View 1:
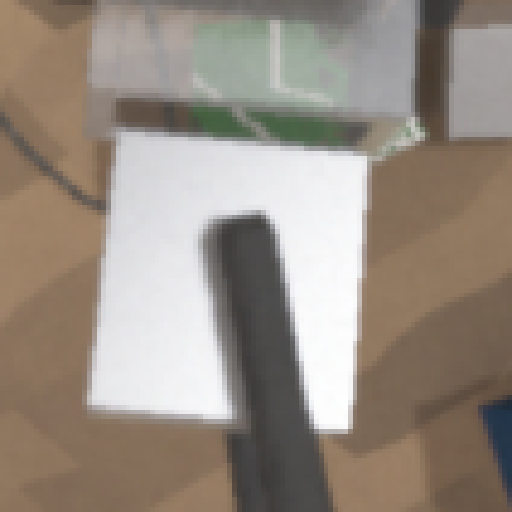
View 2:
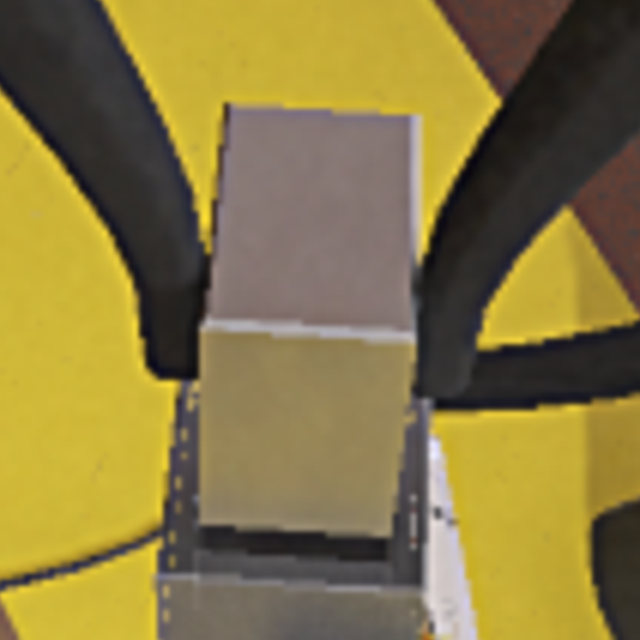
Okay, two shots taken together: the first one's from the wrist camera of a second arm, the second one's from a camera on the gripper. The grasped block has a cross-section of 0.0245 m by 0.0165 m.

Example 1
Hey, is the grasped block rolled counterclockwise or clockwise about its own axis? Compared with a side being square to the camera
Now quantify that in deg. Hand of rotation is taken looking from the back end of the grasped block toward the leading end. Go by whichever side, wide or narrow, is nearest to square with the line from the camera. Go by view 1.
5.6° clockwise

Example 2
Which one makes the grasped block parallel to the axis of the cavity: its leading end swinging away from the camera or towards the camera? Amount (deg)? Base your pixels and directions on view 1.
0.0°

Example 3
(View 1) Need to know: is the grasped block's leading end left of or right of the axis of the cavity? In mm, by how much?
0 mm
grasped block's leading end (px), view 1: (234, 155)
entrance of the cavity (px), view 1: (236, 130)
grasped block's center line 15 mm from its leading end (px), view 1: (221, 301)
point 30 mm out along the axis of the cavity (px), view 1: (209, 424)
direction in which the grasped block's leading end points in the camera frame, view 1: [0.11, -0.94, 0.32]
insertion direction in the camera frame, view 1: [0.11, -0.94, 0.32]
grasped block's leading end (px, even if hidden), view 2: (302, 421)
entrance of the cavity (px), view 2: (301, 438)
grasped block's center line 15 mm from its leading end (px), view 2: (309, 314)
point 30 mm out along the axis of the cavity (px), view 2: (315, 213)
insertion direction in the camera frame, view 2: [0.01, 0.64, 0.77]
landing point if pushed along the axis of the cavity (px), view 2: (301, 438)
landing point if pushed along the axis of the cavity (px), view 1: (236, 130)
